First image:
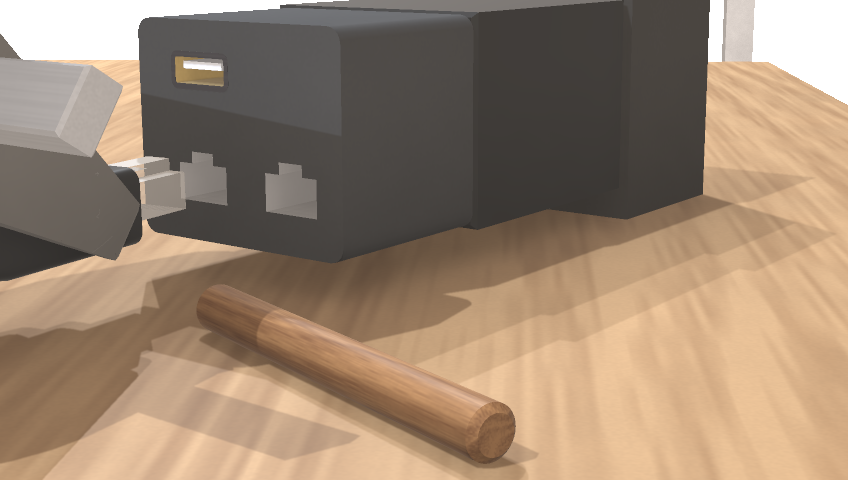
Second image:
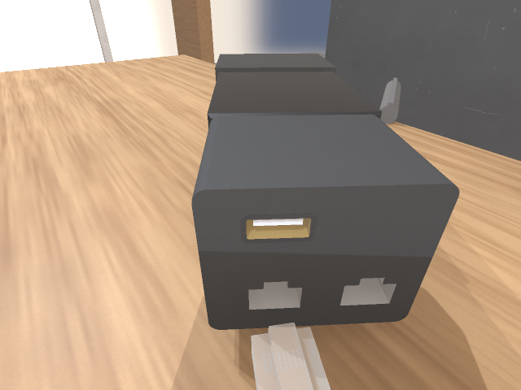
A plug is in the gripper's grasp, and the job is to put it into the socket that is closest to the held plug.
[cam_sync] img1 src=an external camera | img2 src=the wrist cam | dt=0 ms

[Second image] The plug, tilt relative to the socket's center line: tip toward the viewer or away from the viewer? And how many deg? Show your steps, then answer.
If it were straight, the plug would be seen about 59° from end-on
It's seen about 60° from end-on
Its rear end leans 60 - 59 = 1° away from the viewer, so its tip points toward the viewer
=> Toward, 1°
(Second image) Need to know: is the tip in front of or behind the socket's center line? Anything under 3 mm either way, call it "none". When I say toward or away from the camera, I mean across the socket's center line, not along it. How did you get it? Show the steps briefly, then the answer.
The second image: tip at (280, 340), socket at (275, 298)
The first image: tip at (160, 187), socket at (203, 183)
Let g be the gap along the axis, d the offset away from the second image's camera, and s the offset to the right in the second image
s ≈ 0.1 mm
In the second image it looks 7.8 mm out along the axis: 0.79 g + 0.61 d = 7.8
In the first image it looks -0.8 mm across the axis (down is positive): 0.99 d + 0.13 s = -0.8
Solving: g = 10.5 mm, d = -0.8 mm
=> none
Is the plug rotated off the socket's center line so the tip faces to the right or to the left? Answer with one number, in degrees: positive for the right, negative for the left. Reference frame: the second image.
-6
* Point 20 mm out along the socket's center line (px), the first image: (120, 199)
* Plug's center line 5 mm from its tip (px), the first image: (141, 192)
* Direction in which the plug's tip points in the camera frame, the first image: [0.51, -0.19, 0.84]
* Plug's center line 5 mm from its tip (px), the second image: (286, 365)
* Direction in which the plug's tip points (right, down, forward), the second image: [-0.16, -0.55, 0.82]
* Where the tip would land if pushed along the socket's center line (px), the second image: (275, 296)
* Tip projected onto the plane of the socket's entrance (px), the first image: (203, 179)
